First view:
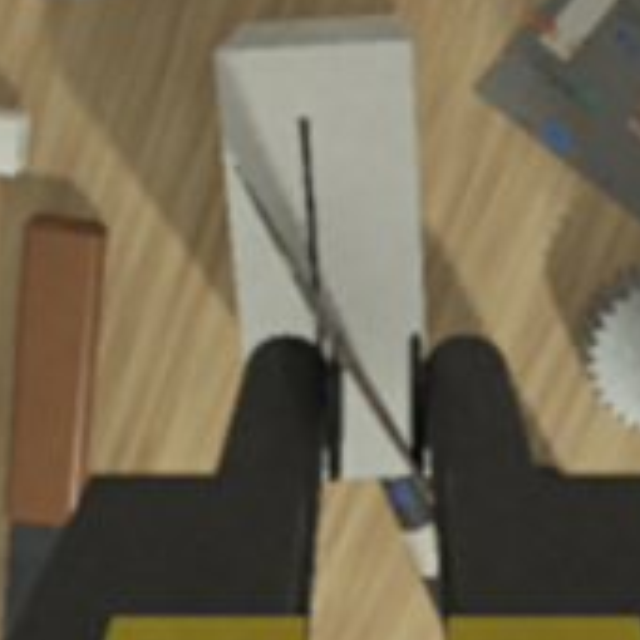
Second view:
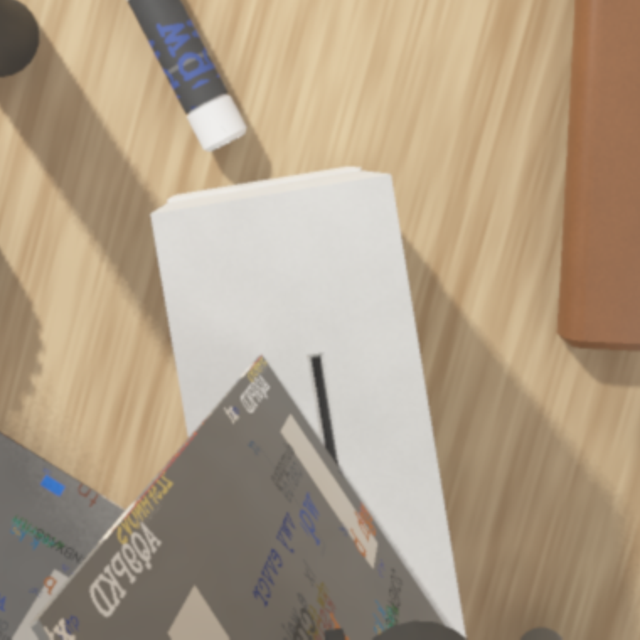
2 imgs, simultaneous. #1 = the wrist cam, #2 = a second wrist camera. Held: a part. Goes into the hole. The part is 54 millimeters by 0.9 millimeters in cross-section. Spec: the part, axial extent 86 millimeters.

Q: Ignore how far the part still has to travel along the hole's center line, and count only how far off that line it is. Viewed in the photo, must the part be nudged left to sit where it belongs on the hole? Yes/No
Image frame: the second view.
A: Yes
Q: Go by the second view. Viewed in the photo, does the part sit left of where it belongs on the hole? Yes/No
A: No
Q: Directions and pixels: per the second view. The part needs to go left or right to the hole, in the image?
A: Left
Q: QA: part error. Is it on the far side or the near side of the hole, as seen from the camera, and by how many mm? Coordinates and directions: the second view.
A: Near side, 4.5 mm
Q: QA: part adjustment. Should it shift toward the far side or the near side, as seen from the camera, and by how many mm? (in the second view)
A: Far side, 4.5 mm
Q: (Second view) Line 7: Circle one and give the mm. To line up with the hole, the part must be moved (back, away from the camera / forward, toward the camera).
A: Back, away from the camera, 4.5 mm
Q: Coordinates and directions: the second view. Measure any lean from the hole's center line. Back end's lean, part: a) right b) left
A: b
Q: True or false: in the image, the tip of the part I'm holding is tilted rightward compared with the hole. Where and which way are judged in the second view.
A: True
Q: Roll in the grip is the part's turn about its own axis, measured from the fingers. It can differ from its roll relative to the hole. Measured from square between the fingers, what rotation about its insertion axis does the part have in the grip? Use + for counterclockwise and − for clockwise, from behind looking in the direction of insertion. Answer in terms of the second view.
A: 29°
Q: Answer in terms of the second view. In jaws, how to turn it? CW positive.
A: +29°
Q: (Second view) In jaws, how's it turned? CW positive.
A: -29°
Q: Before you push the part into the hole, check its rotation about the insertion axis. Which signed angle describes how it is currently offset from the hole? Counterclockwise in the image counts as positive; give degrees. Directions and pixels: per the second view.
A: +26°
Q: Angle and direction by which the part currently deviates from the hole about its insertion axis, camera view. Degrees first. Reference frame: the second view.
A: 26° counterclockwise
